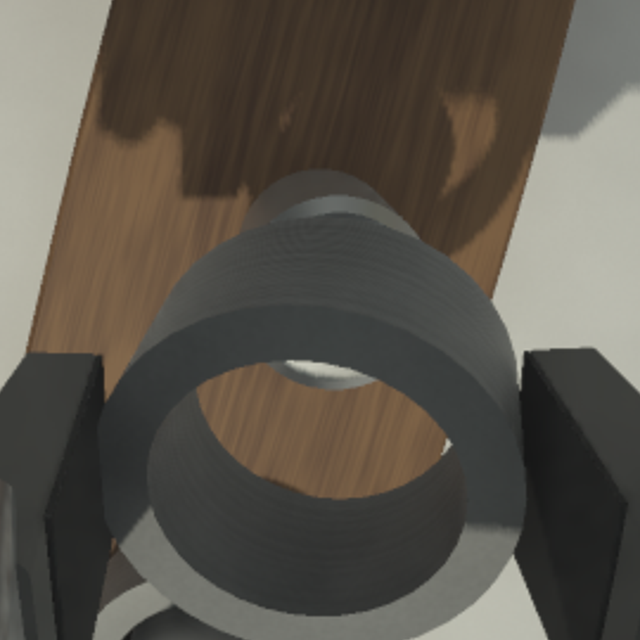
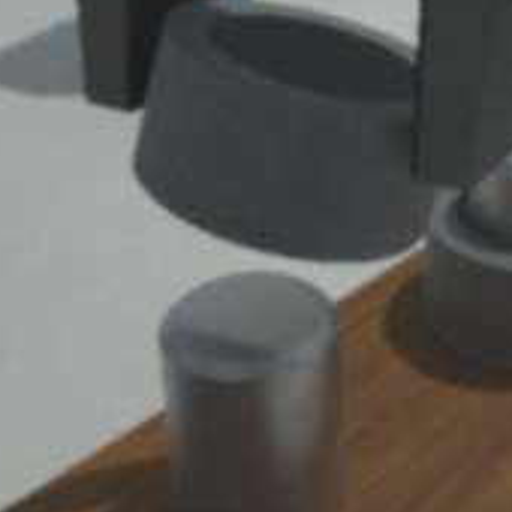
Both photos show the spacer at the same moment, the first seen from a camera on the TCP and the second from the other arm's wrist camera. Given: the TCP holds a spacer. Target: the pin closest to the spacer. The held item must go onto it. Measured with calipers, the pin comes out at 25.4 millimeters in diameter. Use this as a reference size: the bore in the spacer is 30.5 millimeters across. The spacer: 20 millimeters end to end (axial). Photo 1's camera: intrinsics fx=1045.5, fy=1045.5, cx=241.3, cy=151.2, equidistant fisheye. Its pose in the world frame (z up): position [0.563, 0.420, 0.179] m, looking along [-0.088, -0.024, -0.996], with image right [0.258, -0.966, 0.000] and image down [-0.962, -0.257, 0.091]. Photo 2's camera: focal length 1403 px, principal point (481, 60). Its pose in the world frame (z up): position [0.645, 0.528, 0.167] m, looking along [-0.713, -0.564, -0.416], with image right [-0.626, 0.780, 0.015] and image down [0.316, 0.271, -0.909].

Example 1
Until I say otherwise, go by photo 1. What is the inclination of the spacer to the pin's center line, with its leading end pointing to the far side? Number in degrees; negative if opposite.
-9
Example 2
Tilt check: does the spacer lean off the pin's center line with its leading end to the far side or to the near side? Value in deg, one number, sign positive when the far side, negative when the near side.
-9
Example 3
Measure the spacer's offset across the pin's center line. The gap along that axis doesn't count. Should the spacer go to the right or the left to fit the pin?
It should go to the right.
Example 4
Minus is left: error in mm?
-4 mm
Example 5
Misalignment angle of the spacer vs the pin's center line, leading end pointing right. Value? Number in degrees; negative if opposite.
15
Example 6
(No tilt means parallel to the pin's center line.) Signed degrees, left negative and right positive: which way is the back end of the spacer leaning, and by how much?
-15°
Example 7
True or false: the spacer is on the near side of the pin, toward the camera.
False
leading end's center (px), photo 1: (330, 389)
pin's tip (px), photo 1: (338, 298)
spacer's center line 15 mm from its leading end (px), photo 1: (311, 467)
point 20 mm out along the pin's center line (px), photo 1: (355, 340)
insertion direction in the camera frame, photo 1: [0.00, -0.09, 1.00]
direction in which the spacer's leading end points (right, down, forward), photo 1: [0.19, -0.31, 0.93]
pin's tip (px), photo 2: (249, 313)
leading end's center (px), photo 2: (281, 190)
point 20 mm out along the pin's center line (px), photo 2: (241, 189)
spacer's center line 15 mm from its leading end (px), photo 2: (308, 91)
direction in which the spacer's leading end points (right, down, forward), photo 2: [-0.28, 0.92, 0.28]
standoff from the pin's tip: 17 mm
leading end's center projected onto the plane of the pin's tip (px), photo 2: (287, 294)
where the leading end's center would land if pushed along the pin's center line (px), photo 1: (319, 347)
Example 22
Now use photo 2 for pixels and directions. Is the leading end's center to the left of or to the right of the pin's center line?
right
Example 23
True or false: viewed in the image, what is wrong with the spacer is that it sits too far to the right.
True
